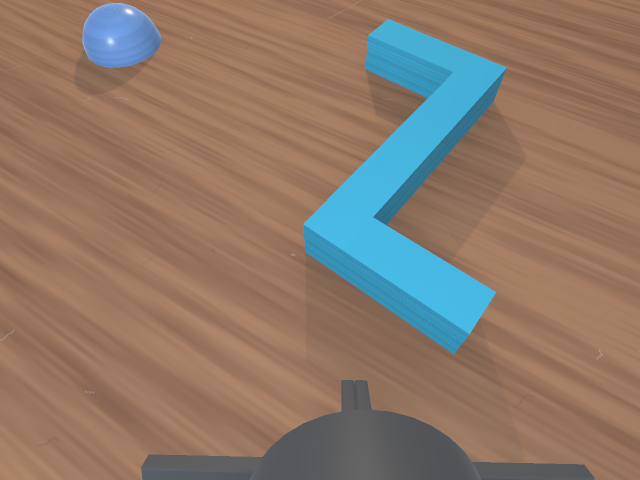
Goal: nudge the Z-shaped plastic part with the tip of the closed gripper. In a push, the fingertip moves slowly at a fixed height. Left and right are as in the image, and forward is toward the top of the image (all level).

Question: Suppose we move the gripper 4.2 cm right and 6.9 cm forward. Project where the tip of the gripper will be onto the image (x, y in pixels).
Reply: (434, 248)

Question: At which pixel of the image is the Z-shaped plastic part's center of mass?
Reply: (414, 152)

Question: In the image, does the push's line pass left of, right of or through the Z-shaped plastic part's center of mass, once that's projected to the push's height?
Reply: Right of it

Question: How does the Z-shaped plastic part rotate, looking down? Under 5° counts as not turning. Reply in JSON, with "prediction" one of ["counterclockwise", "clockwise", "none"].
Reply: {"prediction": "counterclockwise"}
